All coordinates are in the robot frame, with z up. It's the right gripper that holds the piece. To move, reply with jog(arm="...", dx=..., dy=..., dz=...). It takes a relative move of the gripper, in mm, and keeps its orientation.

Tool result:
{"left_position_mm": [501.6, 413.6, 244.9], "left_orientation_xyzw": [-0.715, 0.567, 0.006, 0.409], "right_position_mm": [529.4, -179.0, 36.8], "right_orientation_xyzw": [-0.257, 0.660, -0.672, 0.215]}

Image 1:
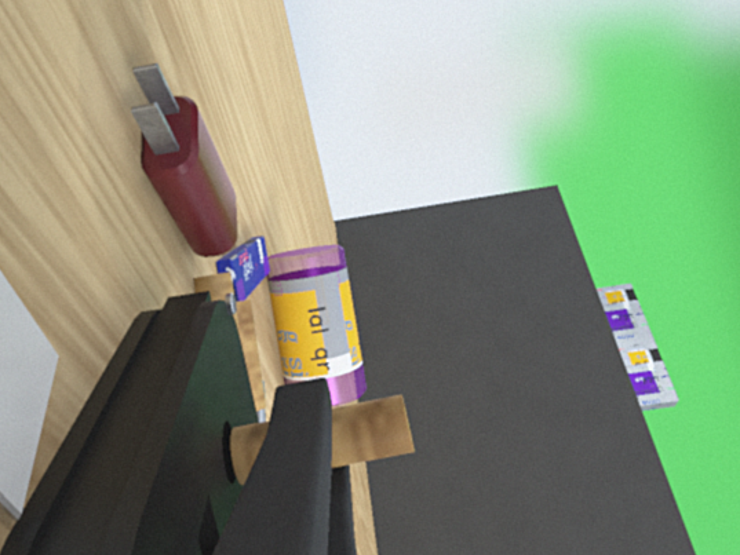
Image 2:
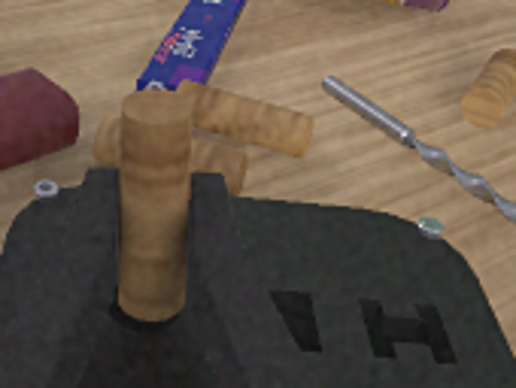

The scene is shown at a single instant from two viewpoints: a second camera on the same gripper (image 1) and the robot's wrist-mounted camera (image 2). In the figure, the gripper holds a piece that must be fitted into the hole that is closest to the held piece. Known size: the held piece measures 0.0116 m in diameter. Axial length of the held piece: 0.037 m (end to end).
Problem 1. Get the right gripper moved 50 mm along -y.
jog(arm="right", dx=0.0, dy=-50.0, dz=0.0)
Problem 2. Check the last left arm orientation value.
[-0.715, 0.567, 0.006, 0.409]
